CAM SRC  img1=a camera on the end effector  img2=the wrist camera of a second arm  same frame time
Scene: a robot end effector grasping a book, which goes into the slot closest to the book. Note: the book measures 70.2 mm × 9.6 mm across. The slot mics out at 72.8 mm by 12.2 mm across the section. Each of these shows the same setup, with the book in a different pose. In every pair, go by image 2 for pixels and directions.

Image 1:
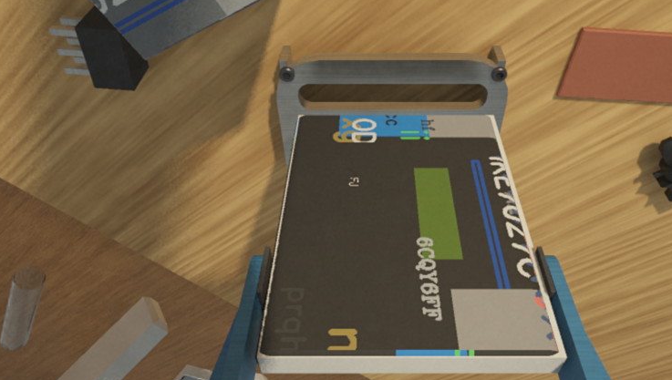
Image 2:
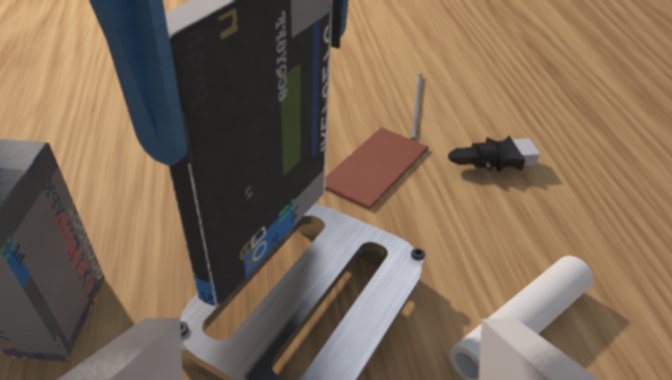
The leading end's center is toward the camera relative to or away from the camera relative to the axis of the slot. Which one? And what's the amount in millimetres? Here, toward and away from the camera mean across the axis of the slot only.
0.0 mm
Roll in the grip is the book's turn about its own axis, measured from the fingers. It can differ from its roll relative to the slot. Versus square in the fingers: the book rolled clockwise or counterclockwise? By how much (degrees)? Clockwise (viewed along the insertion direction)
0.0 degrees
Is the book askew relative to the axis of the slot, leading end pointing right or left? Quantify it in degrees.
0.0 degrees
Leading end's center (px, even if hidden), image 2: (267,240)
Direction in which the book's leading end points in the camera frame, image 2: [-0.04, 0.68, 0.74]
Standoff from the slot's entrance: 16.9 mm

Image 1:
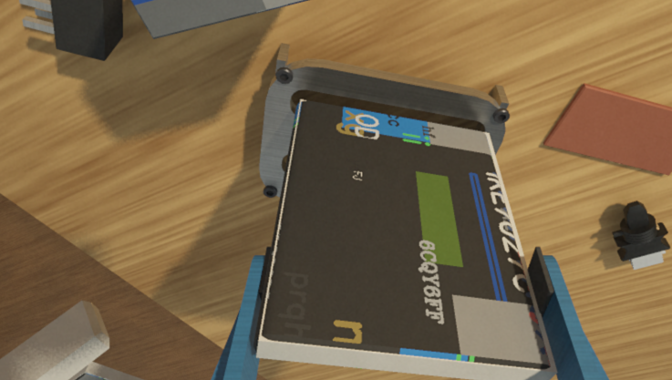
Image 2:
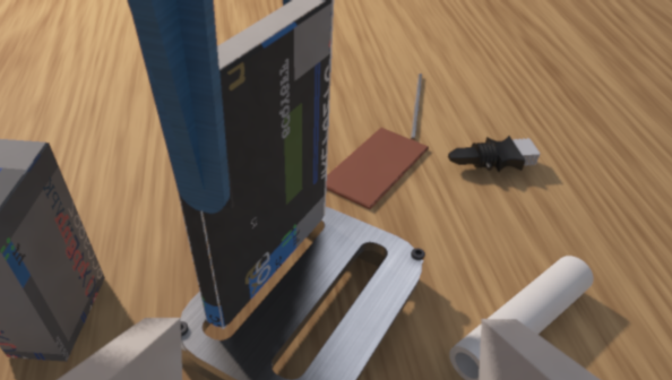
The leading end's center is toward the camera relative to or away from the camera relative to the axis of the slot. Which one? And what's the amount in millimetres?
Away, 1.0 mm
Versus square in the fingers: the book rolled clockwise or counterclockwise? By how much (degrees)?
Clockwise, 12.5 degrees
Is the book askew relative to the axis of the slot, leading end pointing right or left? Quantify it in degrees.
0.0 degrees
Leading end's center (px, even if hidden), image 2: (270,263)
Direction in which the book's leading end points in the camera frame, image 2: [-0.04, 0.68, 0.74]
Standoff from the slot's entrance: 3.2 mm

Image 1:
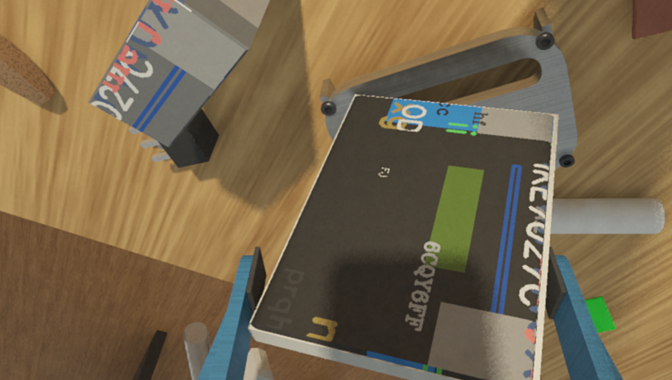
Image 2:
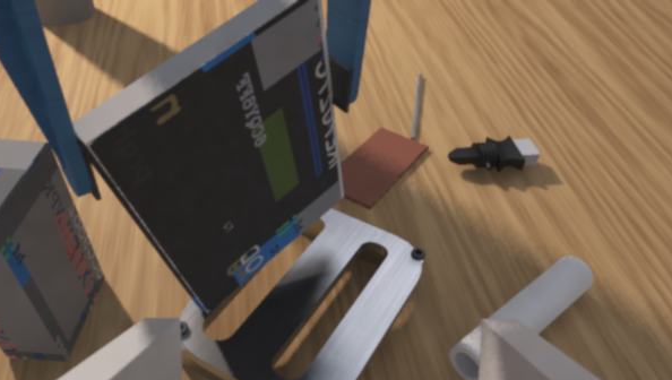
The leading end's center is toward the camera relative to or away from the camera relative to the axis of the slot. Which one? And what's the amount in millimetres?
Away, 3.1 mm
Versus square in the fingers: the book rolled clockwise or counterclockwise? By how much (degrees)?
Counterclockwise, 7.0 degrees
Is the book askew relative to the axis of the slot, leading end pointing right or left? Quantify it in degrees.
Right, 8.8 degrees
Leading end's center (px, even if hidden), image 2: (271,246)
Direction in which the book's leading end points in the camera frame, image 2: [0.08, 0.49, 0.87]
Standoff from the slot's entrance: 10.3 mm

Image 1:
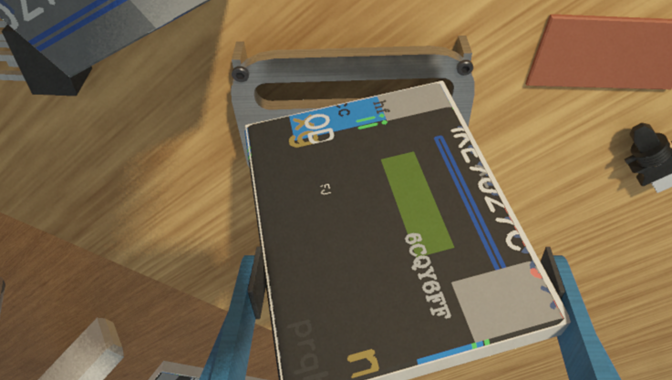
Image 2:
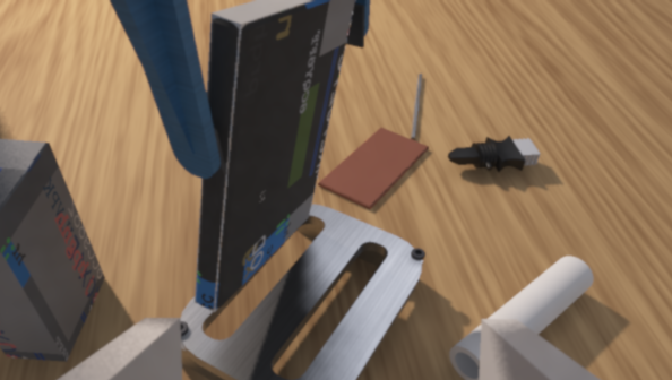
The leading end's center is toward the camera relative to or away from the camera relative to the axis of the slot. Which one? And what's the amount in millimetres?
Toward, 1.6 mm
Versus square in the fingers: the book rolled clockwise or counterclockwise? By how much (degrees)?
Counterclockwise, 3.7 degrees
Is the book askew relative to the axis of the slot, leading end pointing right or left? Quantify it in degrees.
Left, 10.2 degrees
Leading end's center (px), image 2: (258,254)
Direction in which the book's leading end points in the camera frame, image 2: [-0.20, 0.76, 0.62]
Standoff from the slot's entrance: 11.7 mm

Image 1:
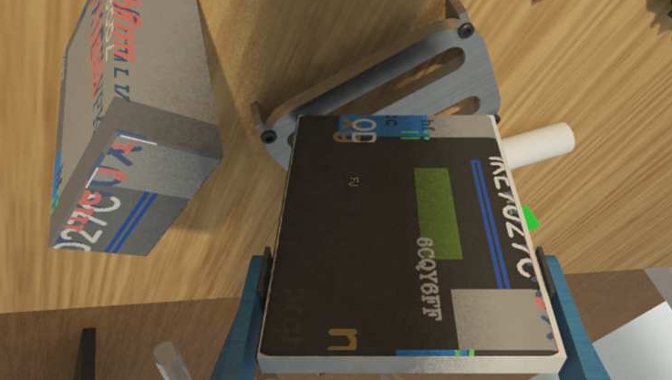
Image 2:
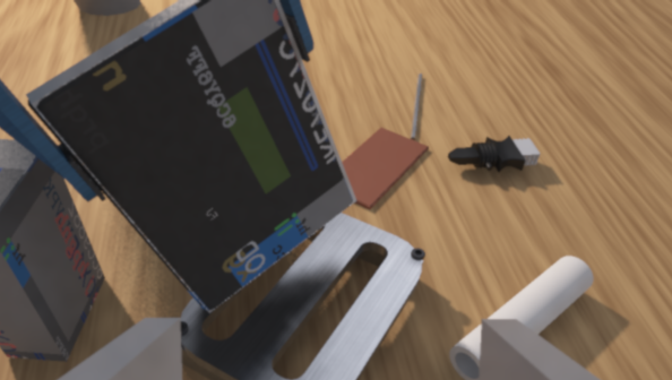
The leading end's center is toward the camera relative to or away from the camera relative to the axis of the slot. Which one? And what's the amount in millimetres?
Away, 0.2 mm
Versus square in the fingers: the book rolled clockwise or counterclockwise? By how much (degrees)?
0.0 degrees
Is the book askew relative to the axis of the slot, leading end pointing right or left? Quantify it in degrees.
Right, 20.2 degrees
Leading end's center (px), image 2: (279,250)
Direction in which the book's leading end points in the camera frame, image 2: [0.30, 0.62, 0.72]
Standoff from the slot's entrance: 11.0 mm
